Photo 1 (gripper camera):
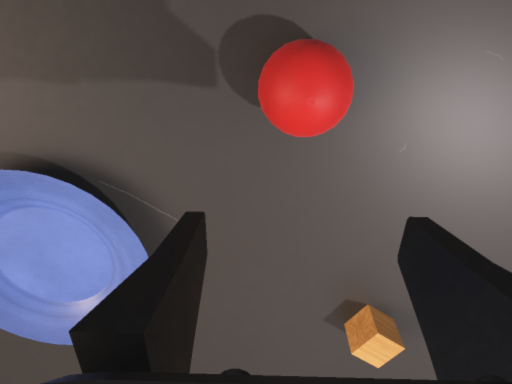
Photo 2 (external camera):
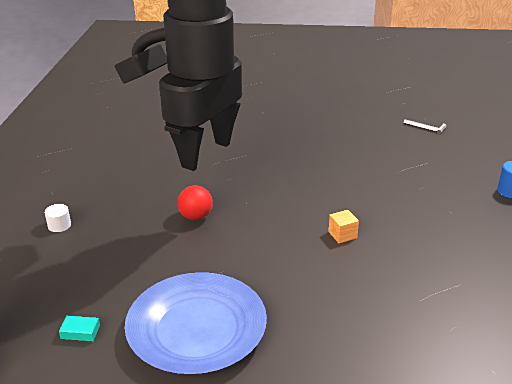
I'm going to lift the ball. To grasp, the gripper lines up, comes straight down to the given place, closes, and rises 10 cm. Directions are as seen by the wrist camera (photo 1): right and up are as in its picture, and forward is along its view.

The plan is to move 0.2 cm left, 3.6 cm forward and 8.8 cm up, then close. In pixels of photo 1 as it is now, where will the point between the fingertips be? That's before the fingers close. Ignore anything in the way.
[286, 11]

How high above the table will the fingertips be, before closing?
2.9 cm

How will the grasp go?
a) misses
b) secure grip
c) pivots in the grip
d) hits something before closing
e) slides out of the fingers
a

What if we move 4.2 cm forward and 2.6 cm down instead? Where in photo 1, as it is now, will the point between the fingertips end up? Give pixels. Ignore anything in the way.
[290, 285]

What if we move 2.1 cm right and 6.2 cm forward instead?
[330, 220]

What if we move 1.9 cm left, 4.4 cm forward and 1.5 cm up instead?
[246, 189]

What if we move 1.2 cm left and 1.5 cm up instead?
[265, 187]
